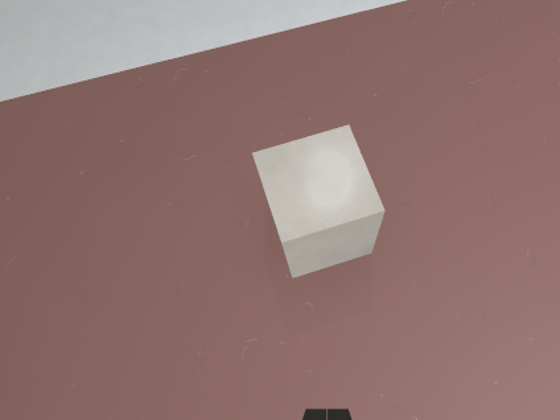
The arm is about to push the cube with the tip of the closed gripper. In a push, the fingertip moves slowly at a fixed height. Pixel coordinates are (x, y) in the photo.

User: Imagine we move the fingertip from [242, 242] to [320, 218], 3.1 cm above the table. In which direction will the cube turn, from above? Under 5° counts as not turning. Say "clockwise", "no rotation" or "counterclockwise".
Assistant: counterclockwise

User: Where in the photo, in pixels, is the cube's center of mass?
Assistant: [318, 208]
